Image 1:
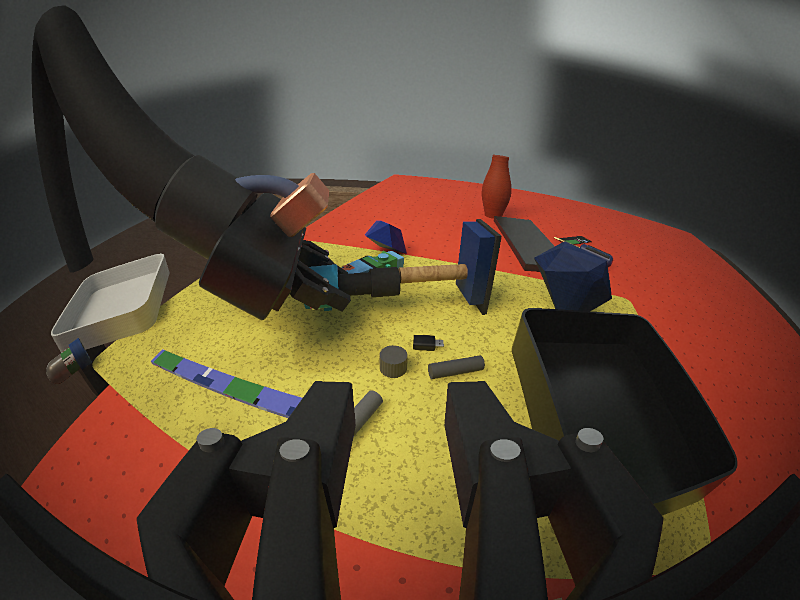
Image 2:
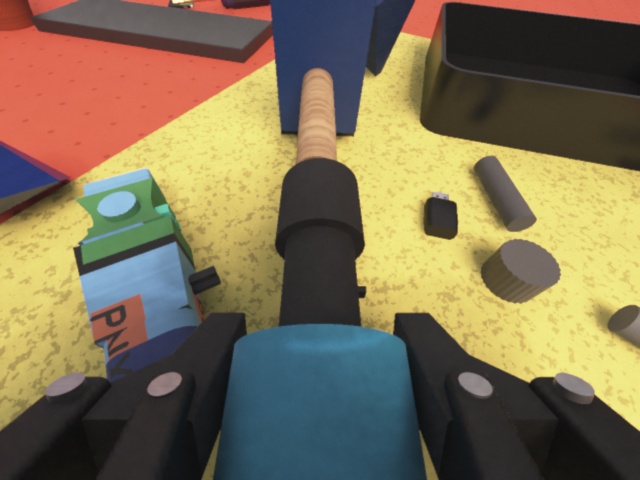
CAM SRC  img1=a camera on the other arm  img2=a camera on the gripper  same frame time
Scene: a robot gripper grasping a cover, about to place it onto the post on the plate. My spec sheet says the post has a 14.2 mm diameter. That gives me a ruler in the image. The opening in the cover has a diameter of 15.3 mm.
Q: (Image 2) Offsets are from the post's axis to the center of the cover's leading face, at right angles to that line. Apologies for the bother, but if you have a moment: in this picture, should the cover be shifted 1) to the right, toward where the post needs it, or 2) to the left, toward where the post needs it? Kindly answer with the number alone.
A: 2
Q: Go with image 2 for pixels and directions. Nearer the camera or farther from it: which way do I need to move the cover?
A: Nearer the camera.
